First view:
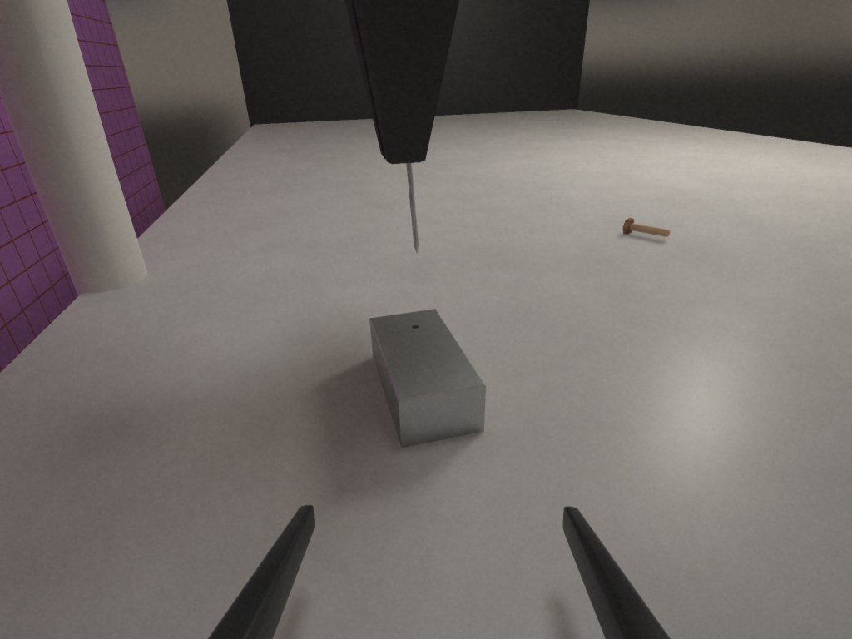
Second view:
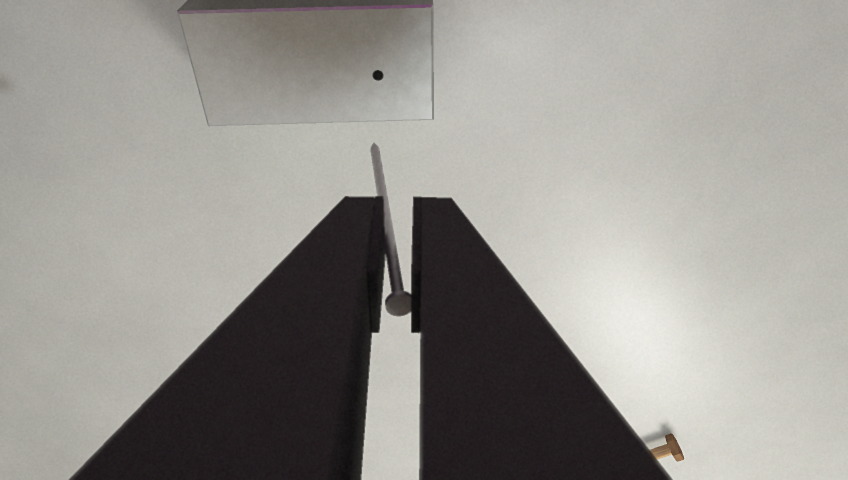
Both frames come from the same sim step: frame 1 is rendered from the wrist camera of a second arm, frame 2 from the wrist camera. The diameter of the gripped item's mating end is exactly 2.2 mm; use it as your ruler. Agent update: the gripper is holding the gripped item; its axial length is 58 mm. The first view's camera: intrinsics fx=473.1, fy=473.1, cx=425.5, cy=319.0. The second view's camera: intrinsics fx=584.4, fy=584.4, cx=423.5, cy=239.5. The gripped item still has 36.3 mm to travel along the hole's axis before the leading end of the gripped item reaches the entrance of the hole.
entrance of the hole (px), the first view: (415, 326)
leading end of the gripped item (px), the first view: (417, 253)
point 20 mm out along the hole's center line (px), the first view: (413, 288)
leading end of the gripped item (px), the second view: (373, 143)
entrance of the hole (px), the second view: (377, 75)
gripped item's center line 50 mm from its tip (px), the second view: (394, 273)
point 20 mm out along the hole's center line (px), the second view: (375, 105)
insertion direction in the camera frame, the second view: [-0.03, -0.62, 0.79]
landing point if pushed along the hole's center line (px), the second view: (378, 82)
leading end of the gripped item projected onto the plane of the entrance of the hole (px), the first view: (419, 326)

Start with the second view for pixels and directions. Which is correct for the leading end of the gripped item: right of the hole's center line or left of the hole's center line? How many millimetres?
right, 0.4 mm

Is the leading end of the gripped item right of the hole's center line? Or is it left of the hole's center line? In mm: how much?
right, 0.4 mm

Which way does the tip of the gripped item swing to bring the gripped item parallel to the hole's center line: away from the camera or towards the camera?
towards

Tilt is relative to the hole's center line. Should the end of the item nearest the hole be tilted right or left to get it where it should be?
right

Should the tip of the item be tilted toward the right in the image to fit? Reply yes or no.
yes

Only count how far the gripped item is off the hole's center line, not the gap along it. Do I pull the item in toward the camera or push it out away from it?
Pull it in toward the camera, 2.1 mm.

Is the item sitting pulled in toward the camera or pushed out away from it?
Pushed out away from the camera, 2.1 mm.

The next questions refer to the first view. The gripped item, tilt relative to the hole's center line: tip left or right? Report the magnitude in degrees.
right, 3°

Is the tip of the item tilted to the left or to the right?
The tip is tilted to the right.
